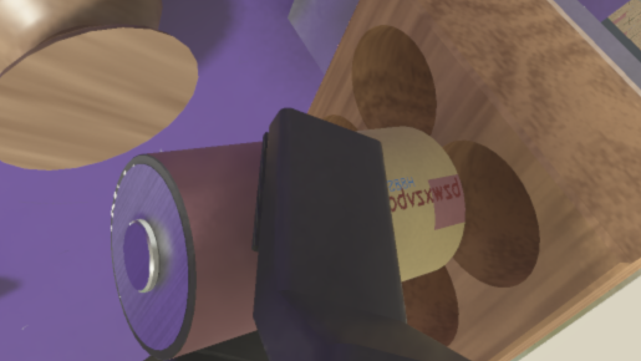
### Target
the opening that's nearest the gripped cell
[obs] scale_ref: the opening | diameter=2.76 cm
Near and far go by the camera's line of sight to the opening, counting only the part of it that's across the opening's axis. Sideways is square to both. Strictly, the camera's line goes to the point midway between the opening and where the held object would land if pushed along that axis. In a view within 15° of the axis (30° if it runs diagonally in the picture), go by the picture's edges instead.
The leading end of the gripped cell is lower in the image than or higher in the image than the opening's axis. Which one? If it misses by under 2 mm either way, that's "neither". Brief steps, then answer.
Tip at (408, 198), opening at (477, 213)
Gap along the axis ≈ 11.9 mm
Pushed straight in, it lands at (455, 180)
Its miss has a component of 38.6 px up in the image
Scale that way ≈ 5.56 px/mm
Offset = 38.6 / 5.56 = 6.9 mm
=> higher
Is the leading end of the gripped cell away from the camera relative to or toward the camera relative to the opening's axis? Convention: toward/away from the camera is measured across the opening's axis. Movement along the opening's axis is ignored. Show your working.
Tip at (408, 198), opening at (477, 213)
Gap along the axis ≈ 11.9 mm
Pushed straight in, it lands at (455, 180)
Its miss has a component of 7.1 px away from the camera
Scale that way ≈ 3.49 px/mm
Offset = 7.1 / 3.49 = 2.0 mm
=> away
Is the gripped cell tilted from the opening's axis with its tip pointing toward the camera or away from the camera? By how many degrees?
away, 10°
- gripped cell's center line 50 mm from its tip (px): (145, 254)
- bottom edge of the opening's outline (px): (510, 287)
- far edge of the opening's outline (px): (435, 228)
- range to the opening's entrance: 12.4 cm
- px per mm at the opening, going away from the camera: 3.6
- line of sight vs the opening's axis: 49°
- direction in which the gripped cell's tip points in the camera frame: [0.77, 0.01, 0.64]
